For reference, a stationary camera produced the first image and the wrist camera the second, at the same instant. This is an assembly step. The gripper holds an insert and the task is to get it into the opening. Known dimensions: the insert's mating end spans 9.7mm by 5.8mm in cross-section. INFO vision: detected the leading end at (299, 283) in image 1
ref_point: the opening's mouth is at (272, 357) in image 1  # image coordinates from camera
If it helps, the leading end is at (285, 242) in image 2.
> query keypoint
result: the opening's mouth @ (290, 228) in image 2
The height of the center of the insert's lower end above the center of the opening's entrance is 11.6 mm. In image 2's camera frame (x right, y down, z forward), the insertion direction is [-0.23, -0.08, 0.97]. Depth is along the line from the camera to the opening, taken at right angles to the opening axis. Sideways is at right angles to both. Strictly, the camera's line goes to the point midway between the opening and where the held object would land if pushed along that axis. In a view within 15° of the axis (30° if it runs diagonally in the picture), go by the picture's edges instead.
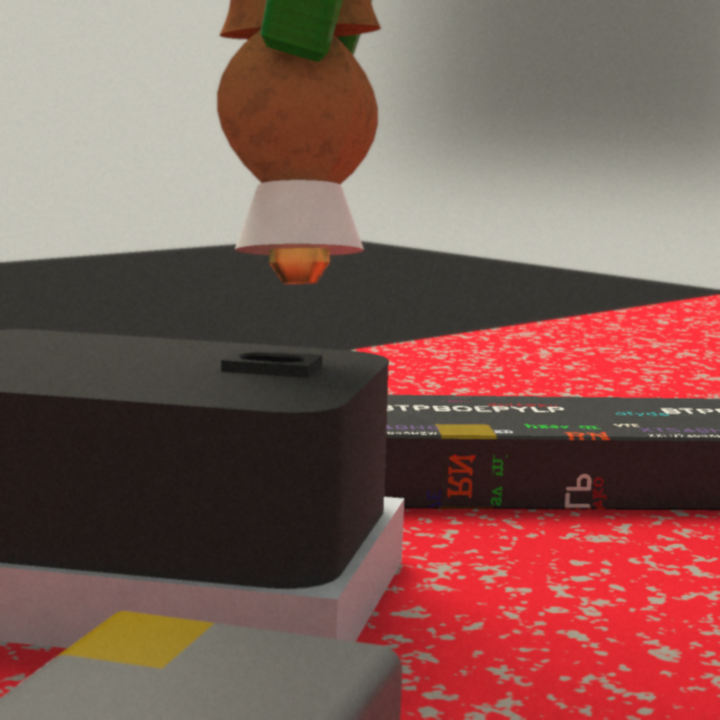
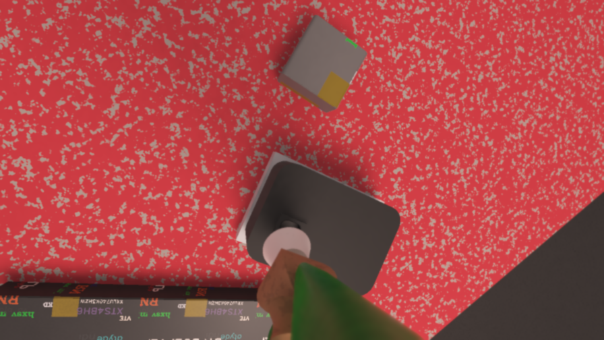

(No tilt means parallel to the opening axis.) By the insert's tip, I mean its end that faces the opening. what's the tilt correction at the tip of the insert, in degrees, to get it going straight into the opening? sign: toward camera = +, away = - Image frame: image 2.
-10.2°

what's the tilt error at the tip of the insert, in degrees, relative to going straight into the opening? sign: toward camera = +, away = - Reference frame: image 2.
+10.2°

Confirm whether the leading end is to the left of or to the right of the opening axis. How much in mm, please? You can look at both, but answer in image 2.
left, 5.1 mm

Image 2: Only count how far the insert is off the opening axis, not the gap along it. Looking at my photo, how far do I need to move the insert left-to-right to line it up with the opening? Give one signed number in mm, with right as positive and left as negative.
+5.1 mm

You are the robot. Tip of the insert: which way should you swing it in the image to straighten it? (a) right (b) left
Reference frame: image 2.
b

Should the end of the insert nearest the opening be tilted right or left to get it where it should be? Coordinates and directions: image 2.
left
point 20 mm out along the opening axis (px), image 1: (275, 232)
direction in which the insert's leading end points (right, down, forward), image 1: [0.00, 1.00, -0.03]
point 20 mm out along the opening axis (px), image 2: (299, 242)
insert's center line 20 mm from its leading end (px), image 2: (293, 270)
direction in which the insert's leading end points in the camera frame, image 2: [-0.21, -0.29, 0.94]
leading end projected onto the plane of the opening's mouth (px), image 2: (281, 234)
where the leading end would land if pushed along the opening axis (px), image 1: (297, 354)

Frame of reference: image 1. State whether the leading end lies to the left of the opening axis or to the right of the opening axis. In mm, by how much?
right, 4.0 mm
